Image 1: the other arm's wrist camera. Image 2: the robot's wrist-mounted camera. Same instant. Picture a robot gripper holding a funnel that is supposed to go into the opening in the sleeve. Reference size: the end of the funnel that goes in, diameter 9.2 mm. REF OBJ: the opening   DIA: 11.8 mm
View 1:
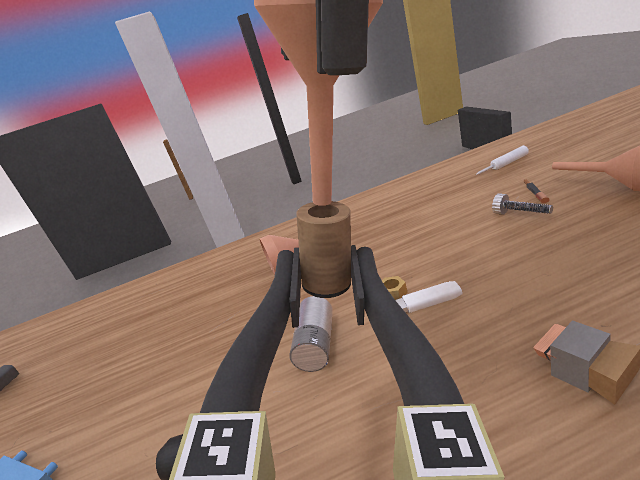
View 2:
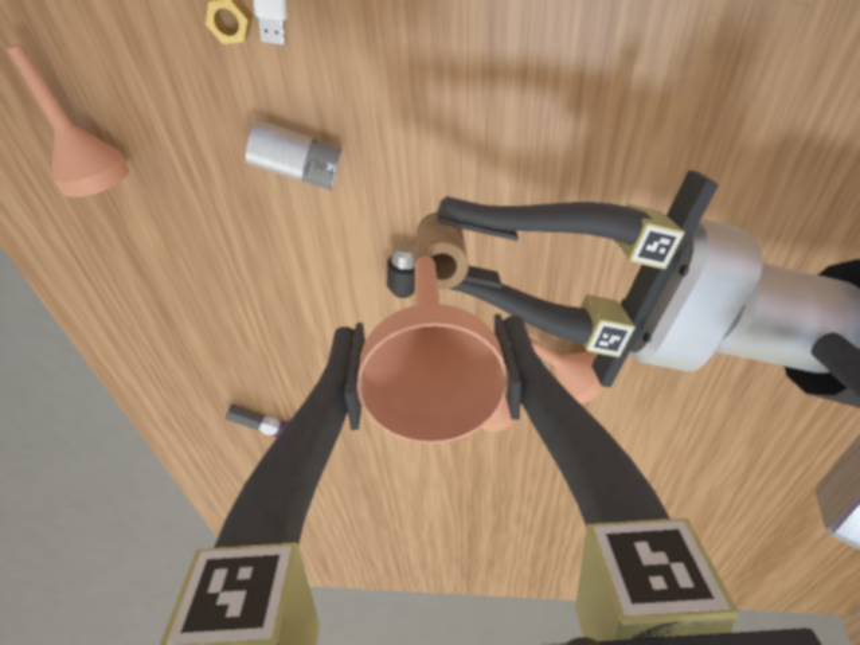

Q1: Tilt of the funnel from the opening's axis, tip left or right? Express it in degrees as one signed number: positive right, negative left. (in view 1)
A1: -1
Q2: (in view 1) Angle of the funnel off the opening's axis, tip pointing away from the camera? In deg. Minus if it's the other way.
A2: 1
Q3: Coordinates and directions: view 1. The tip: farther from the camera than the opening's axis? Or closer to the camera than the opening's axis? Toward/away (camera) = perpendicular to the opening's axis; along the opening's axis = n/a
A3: Farther
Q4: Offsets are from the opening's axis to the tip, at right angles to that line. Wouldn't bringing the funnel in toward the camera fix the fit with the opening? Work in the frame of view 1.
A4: Yes
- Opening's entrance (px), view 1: (323, 211)
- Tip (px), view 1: (322, 201)
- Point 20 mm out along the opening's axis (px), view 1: (321, 159)
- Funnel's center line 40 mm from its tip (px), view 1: (320, 94)
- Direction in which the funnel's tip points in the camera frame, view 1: [0.02, 0.87, 0.49]
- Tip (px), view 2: (424, 264)
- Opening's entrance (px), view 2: (442, 266)
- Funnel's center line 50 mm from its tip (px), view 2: (429, 333)
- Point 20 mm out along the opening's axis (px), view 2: (443, 291)
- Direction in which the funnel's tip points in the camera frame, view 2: [-0.03, -0.50, 0.86]
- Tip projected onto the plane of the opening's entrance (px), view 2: (424, 263)
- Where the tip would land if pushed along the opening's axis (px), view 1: (322, 203)
